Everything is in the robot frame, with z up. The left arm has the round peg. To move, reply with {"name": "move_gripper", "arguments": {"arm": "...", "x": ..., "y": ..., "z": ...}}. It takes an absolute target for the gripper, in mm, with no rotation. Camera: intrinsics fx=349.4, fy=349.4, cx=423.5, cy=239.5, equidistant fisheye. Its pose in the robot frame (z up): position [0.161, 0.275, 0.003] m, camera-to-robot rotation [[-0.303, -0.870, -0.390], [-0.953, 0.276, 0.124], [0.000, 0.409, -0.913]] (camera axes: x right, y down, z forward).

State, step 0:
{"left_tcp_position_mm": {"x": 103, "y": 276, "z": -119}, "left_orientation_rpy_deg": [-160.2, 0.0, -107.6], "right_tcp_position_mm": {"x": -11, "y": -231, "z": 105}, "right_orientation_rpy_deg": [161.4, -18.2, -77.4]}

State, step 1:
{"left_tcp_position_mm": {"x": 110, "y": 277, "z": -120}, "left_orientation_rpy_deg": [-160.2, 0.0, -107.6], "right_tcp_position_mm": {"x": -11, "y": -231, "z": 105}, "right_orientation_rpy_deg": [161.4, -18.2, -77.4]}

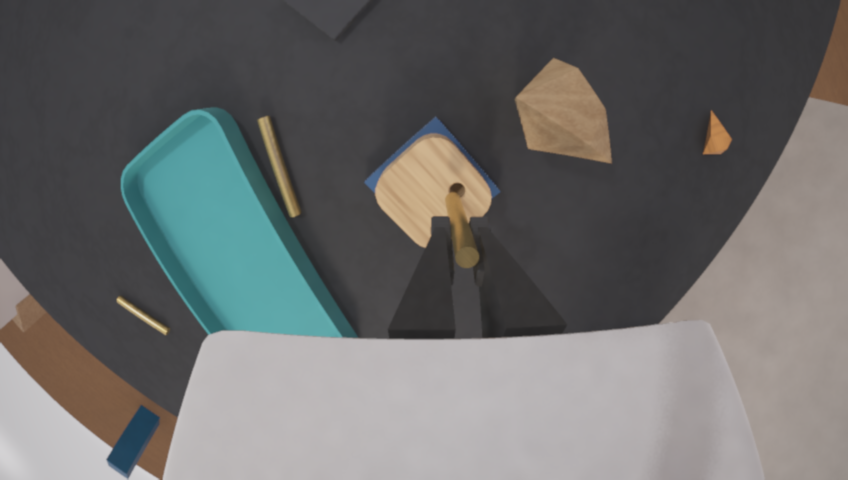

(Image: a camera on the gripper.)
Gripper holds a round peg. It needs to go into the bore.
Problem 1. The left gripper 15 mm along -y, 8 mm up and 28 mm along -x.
{"name": "move_gripper", "arguments": {"arm": "left", "x": 82, "y": 262, "z": -112}}
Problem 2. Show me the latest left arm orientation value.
[-160.2, 0.0, -107.6]
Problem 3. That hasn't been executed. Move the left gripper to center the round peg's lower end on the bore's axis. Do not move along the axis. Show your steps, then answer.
Now at {"x": 110, "y": 277, "z": -120}
Move by {"x": 1, "y": -3, "z": 0}
x: 110 + 1 = 111
y: 277 - 3 = 274
z: -120 + 0 = -120
Final answer: {"name": "move_gripper", "arguments": {"arm": "left", "x": 111, "y": 274, "z": -120}}
